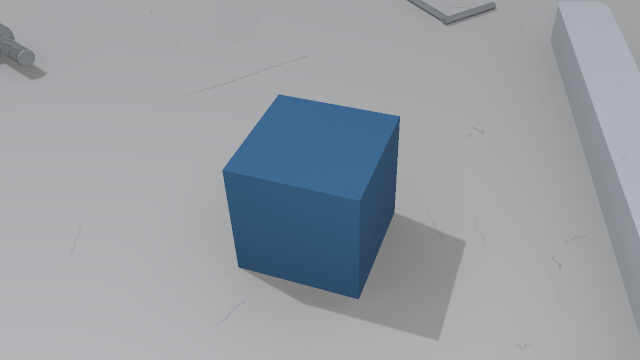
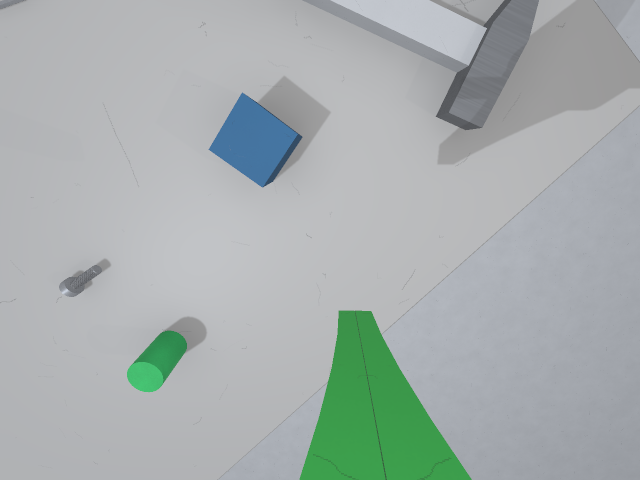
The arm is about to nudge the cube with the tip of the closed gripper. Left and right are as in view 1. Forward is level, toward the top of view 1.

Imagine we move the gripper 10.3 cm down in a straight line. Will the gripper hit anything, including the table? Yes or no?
No
